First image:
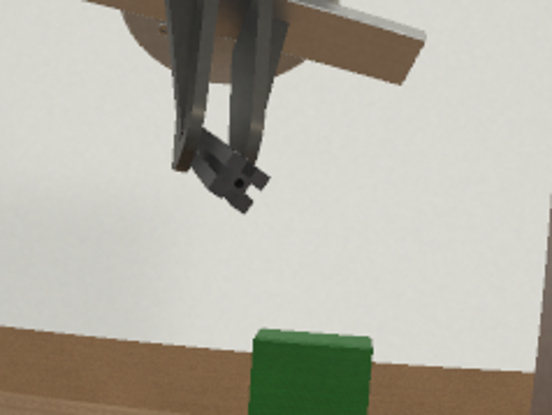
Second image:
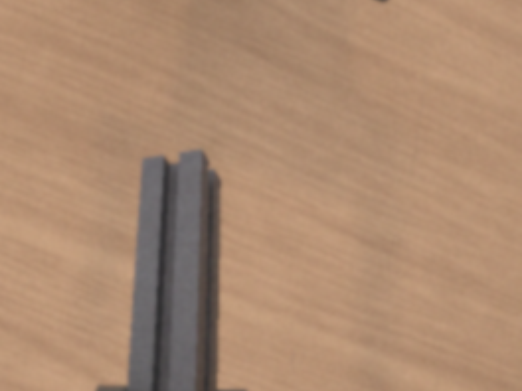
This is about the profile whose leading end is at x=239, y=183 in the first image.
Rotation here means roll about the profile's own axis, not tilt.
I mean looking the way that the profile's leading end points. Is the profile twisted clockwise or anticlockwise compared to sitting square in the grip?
anticlockwise
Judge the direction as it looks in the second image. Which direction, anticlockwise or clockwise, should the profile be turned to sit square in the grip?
clockwise
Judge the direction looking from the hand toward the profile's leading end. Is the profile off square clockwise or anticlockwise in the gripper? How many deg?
anticlockwise, 21.1°
